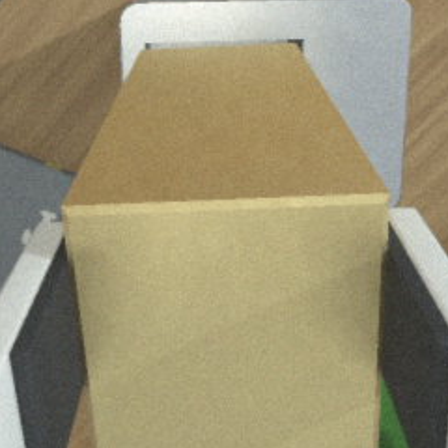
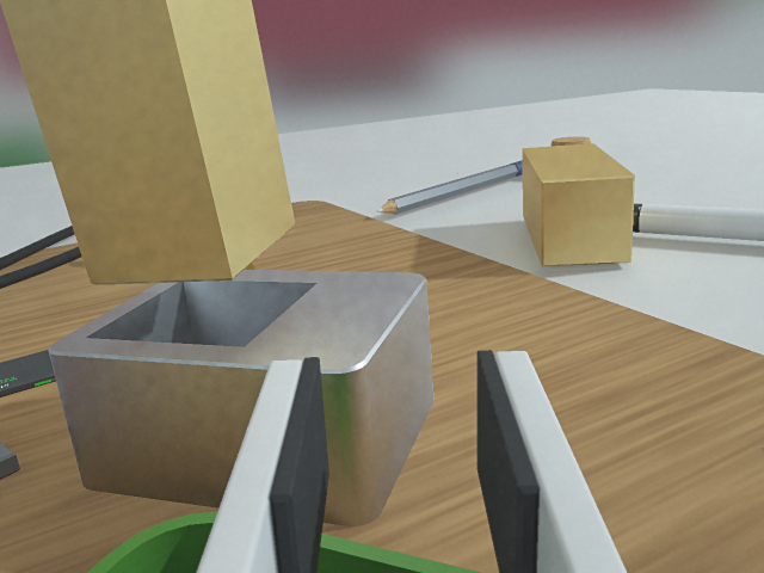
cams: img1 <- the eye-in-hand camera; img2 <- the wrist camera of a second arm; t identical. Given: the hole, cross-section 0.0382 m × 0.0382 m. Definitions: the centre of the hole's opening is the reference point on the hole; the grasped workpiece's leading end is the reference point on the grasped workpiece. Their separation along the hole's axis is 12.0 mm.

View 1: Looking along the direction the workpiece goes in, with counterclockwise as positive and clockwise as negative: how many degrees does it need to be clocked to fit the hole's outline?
-2°

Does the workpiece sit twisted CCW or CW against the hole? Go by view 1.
It sits twisted 2° CCW.

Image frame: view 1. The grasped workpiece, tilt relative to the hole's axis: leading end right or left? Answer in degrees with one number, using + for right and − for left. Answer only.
2

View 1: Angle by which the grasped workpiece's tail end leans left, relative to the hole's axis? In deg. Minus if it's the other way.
2

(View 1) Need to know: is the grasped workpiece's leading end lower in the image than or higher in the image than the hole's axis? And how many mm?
higher, 2.6 mm

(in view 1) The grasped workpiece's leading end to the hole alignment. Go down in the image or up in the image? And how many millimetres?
down, 2.6 mm

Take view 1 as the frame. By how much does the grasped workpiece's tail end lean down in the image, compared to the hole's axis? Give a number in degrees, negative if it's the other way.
4

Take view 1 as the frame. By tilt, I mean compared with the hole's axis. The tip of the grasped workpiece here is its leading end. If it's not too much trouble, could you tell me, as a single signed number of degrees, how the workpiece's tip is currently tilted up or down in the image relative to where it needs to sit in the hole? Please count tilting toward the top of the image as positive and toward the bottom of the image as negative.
+4°

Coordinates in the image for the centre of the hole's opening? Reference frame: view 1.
(225, 118)

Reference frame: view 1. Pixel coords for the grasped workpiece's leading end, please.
(221, 119)

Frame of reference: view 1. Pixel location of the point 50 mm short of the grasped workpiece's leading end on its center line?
(224, 211)

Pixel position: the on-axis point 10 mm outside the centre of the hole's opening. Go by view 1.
(228, 128)

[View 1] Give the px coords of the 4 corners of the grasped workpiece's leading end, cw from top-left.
(144, 52), (291, 45), (292, 181), (155, 187)

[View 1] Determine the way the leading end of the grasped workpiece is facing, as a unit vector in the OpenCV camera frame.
[0.01, -0.34, 0.94]

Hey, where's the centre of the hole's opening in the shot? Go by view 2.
(209, 308)

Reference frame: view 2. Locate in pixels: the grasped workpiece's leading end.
(200, 254)

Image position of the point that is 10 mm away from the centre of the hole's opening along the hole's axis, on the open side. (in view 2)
(202, 267)

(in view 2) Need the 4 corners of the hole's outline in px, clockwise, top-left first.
(84, 337), (182, 279), (317, 282), (244, 347)

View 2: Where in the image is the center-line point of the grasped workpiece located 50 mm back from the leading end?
(141, 22)

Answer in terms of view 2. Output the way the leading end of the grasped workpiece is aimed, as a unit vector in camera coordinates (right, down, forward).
[0.14, 0.92, 0.37]

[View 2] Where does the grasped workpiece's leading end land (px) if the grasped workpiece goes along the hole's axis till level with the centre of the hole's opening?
(208, 304)

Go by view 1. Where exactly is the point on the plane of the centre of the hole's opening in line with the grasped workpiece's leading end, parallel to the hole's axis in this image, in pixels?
(218, 108)

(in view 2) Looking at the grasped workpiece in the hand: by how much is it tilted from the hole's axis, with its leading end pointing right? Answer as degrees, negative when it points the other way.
4

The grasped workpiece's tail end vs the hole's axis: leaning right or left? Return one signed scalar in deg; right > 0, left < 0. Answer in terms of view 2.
-4
